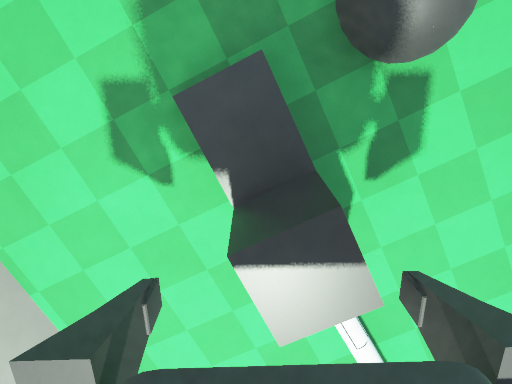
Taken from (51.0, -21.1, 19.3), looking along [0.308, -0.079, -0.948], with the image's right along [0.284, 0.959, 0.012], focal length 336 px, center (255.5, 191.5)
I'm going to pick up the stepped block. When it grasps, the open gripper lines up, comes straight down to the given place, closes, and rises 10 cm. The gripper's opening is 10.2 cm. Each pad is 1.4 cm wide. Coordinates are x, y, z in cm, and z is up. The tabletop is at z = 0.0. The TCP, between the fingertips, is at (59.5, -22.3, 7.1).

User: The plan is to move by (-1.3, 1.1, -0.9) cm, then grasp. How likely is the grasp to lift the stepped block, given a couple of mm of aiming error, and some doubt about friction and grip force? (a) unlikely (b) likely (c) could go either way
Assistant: b

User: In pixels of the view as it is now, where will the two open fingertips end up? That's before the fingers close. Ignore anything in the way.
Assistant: (179, 247) and (412, 241)
